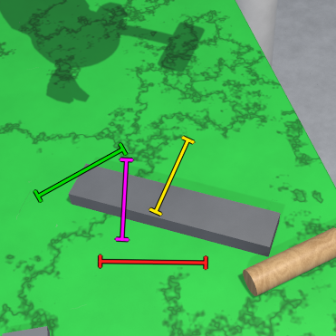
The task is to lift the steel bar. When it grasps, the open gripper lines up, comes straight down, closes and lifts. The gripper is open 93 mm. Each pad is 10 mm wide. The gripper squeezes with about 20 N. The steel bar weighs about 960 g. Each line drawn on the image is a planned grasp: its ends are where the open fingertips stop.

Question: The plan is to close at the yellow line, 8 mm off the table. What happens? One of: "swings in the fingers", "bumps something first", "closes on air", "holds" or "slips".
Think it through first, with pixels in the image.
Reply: Open fingertips: (155, 211) and (188, 139)
Way in: a finger hits the steel bar at (159, 208).
Answer: bumps something first
